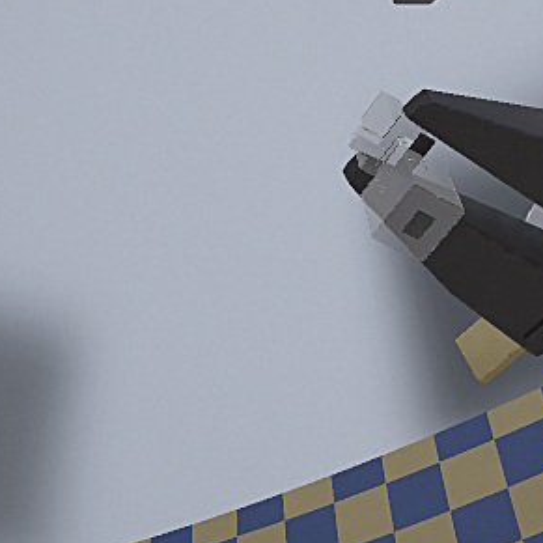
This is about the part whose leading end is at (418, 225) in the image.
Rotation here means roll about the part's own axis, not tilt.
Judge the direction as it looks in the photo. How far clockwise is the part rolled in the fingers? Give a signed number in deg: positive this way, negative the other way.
-7.7
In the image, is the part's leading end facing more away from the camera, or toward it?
toward
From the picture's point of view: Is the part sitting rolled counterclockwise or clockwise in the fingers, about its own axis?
counterclockwise
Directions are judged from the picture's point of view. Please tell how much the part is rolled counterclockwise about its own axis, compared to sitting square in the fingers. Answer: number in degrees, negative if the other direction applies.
+7.7
